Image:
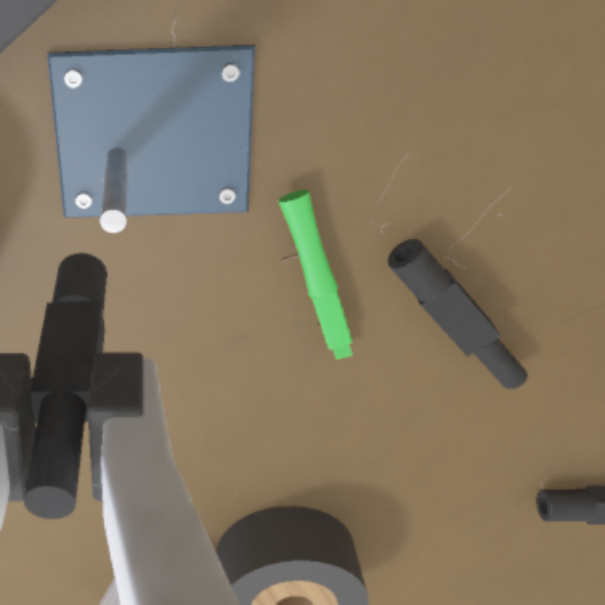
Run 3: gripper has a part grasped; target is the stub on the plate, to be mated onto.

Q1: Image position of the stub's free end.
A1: (113, 221)

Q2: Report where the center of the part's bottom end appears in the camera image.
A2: (82, 272)

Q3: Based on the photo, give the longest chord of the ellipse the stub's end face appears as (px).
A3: 26

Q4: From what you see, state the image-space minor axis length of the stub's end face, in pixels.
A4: 22

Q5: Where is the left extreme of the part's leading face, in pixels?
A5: (57, 269)

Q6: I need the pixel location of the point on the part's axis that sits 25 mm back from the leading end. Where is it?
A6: (70, 357)

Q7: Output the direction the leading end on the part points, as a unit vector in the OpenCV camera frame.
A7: [0.03, -0.60, 0.80]

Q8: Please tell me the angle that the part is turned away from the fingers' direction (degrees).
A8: 9.1

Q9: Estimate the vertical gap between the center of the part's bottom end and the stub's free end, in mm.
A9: 11.4

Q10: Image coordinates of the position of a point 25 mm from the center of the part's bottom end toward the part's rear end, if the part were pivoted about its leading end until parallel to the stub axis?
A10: (73, 350)

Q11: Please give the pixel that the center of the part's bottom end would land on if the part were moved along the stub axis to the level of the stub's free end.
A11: (86, 243)

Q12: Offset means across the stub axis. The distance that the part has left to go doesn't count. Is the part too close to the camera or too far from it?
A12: Too far

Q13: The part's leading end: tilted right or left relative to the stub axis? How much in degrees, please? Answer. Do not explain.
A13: 0.9 deg right

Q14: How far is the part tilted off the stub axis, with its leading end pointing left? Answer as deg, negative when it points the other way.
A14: -0.9

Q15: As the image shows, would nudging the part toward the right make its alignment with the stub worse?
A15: No

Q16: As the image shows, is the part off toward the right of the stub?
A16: No

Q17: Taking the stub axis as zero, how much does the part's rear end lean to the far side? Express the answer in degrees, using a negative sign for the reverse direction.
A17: 3.5

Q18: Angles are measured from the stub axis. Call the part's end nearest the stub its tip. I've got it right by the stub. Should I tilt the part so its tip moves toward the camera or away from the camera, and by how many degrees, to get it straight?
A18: Tip away from the camera, 3.5°

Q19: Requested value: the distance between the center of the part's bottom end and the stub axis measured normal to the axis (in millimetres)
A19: 7.9
